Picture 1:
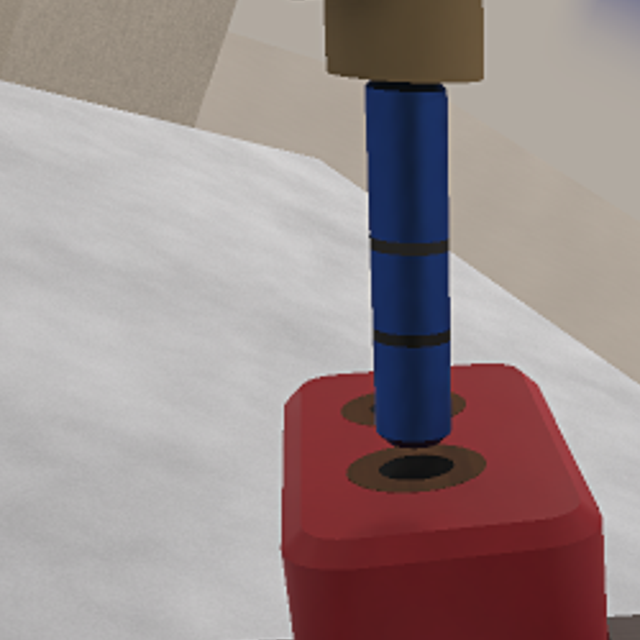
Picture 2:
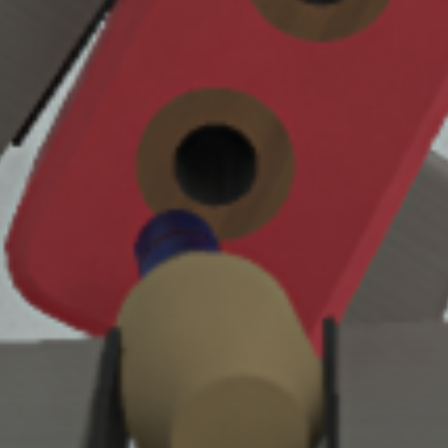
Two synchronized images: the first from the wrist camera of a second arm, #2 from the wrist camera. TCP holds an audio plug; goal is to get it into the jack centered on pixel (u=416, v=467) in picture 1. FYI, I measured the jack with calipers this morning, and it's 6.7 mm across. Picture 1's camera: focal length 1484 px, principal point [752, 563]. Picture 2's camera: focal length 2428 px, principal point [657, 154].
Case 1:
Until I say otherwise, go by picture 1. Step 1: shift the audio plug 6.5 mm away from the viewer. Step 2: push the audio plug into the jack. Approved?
Not yet. Tilt the audio plug's back end 4° to the left, pivoting on its tip. Then make that move, and push it straight in.
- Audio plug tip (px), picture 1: [414, 440]
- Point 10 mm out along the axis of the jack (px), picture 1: [406, 361]
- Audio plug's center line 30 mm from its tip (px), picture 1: [405, 75]
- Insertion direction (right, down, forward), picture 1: [0.00, 0.91, 0.41]
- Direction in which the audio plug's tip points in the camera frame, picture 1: [-0.06, 0.92, 0.38]
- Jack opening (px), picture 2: [215, 165]
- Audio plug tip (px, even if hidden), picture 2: [175, 247]
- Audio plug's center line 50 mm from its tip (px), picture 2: [234, 423]
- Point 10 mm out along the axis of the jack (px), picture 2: [217, 185]
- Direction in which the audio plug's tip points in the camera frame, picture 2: [-0.26, -0.17, 0.95]
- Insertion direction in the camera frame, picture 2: [-0.19, -0.15, 0.97]
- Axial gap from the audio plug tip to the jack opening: 4.9 mm
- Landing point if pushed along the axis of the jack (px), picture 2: [175, 235]
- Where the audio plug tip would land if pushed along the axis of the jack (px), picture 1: [419, 493]
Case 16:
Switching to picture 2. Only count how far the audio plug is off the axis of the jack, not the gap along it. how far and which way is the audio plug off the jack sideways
3.3 mm left
